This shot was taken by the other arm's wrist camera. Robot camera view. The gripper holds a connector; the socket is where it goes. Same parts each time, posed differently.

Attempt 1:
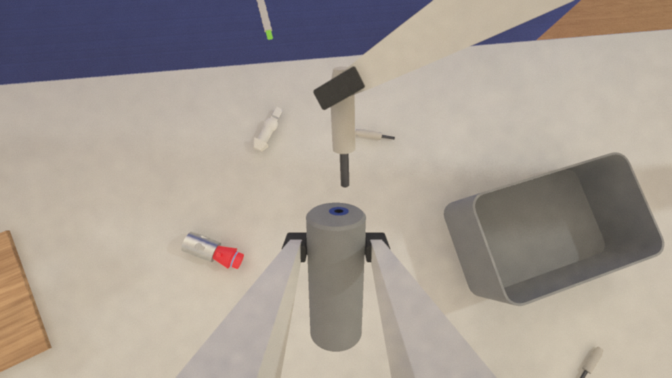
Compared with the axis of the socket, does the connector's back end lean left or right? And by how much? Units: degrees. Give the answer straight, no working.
2° left

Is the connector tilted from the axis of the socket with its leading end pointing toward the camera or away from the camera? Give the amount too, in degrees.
8° away

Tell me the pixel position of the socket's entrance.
[338, 211]

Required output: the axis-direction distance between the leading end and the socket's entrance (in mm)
11.1

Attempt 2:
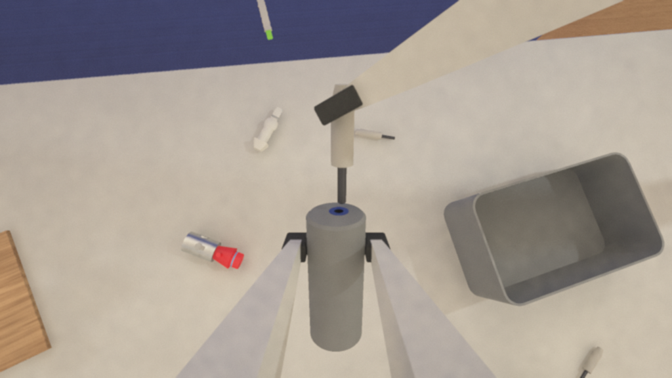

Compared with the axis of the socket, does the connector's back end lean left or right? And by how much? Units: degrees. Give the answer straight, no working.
0°

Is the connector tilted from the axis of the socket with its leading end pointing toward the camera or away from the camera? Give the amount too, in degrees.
1° toward

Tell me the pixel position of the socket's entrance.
[338, 211]

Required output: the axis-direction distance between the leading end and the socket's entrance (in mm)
4.3

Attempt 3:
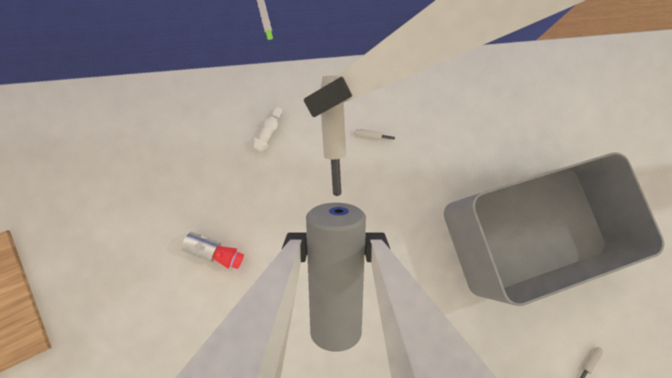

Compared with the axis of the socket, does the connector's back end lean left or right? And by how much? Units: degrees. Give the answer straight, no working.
3° left

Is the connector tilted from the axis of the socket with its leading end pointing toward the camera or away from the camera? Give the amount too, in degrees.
1° toward

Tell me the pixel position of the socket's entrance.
[338, 211]

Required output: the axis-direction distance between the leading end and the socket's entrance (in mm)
7.4

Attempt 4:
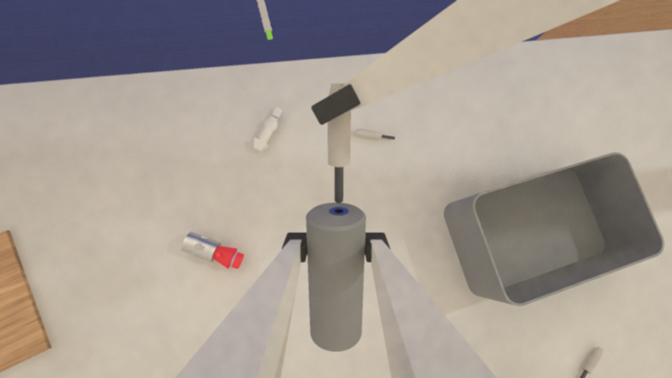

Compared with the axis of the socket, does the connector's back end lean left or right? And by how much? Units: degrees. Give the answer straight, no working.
0°

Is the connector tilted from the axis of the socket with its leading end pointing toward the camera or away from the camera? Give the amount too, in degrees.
0°

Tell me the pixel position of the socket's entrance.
[338, 211]

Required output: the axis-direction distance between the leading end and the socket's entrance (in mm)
4.6

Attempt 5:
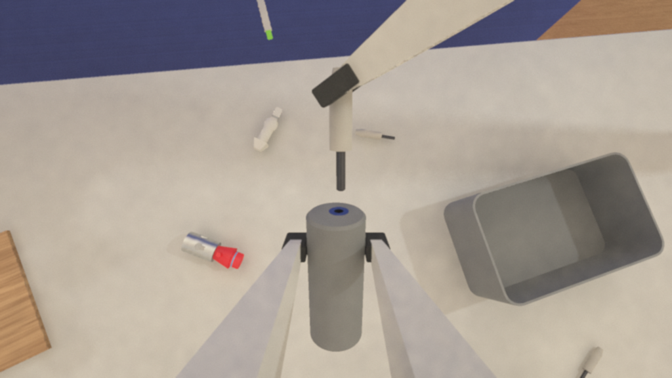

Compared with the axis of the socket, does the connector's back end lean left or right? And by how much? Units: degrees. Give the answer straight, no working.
0°

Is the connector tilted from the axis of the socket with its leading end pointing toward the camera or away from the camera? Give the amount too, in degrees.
6° toward

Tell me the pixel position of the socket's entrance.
[338, 211]

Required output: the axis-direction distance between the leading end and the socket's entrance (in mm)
10.6

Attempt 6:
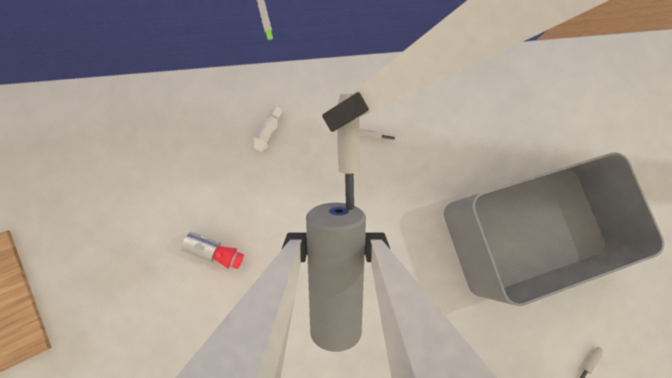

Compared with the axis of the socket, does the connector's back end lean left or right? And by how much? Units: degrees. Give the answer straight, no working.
2° left

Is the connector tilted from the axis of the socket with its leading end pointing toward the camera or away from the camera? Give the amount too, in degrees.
4° toward

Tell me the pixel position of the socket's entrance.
[338, 211]

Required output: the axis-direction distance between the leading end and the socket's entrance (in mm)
0.3

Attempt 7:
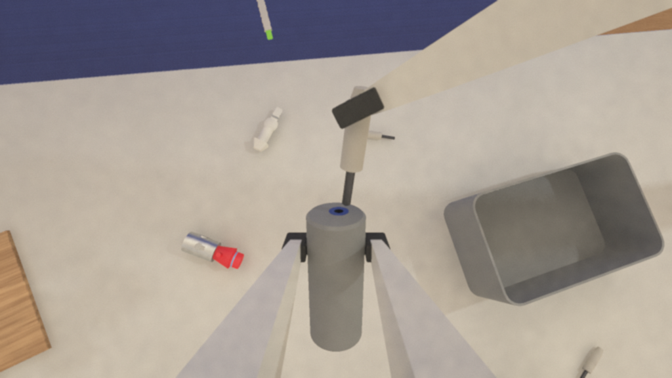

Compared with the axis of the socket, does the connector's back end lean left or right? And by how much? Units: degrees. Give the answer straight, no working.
6° right

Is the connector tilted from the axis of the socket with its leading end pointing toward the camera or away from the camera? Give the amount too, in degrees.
6° away

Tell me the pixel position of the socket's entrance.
[338, 211]

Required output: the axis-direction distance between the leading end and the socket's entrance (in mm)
4.3

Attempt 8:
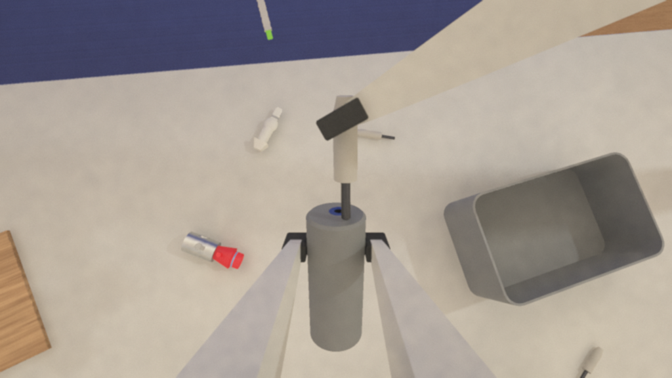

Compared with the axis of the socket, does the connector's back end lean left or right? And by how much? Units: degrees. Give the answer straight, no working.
1° left

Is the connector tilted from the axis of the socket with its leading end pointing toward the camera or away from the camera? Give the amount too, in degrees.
0°

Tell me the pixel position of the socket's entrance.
[338, 211]

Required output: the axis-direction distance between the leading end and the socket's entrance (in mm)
1.1
